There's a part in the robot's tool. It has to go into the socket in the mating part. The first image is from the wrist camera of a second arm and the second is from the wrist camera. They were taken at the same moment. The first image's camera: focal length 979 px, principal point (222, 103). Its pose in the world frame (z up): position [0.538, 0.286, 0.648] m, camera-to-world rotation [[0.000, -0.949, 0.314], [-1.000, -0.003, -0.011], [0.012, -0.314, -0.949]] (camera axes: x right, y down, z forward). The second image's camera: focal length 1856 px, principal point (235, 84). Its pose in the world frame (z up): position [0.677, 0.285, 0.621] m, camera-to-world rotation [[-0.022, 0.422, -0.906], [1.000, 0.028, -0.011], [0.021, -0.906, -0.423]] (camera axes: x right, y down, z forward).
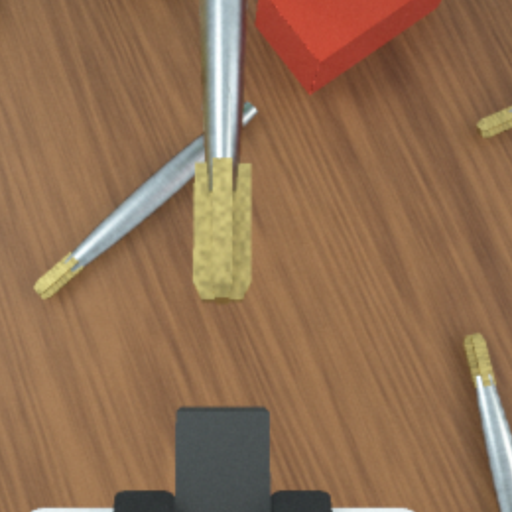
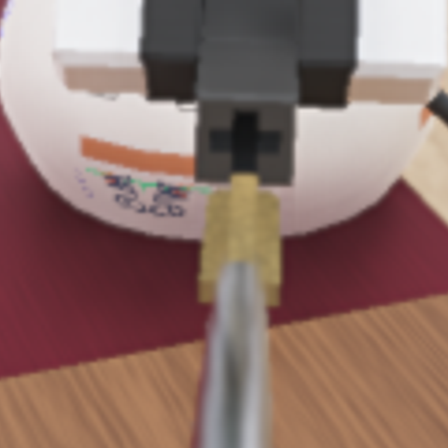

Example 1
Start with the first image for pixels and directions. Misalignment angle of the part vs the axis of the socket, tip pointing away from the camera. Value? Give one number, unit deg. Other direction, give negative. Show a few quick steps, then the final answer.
If it were straight, the part would be seen about 96° from end-on
It's seen about 99° from end-on
Its rear end leans 99 - 96 = 3° away from the camera, so its tip points toward the camera
Answer: -3
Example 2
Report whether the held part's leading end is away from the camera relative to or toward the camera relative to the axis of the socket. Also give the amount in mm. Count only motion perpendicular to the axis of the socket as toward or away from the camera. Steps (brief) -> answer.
The first image: tip at (222, 300), socket at (222, 406)
The second image: tip at (243, 196), socket at (245, 142)
Let g be the gap along the axis, d the offset away from the first image's camera, and s the offset to the right in the first image
s ≈ -0.1 mm
In the first image it looks 9.7 mm out along the axis: 1.0 g = 9.7
In the second image it looks 4.2 mm out along the axis: 0.43 g + 0.9 d = 4.2
Solving: g = 9.7 mm, d = 0.0 mm
Answer: 0.0 mm
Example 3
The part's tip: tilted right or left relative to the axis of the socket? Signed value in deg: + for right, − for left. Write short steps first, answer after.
Tip at (222, 300)
20 mm back along its center line: (222, 106)
If it were straight, that would be at (222, 102)
The difference has a component of 0.9 px right
At about 9.7 px/mm, that's 0.9 / 9.7 = 0.1 mm
Its rear end leans asin(0.1 / 20) = 0° that way
Answer: 0
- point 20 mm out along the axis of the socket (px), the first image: (222, 196)
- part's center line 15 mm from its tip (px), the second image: (238, 303)
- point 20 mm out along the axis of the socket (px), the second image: (240, 260)
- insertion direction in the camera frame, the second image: [0.02, -0.40, 0.92]
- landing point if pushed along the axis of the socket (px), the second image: (245, 142)
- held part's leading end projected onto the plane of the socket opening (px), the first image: (222, 406)
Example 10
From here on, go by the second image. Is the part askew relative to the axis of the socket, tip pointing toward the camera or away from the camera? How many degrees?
3° toward
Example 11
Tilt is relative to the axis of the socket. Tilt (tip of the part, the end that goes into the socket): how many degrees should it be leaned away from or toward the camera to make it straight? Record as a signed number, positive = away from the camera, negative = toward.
3°
